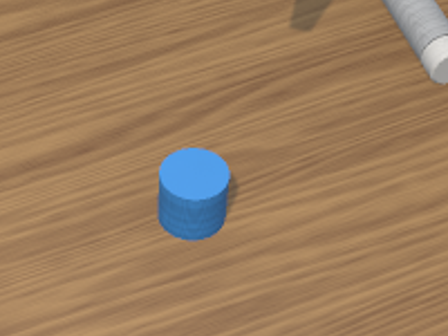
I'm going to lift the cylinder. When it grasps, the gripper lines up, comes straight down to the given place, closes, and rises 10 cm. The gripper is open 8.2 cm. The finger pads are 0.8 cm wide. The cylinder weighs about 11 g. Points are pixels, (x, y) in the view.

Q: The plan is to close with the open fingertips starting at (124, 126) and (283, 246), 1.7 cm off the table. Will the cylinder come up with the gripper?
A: Yes
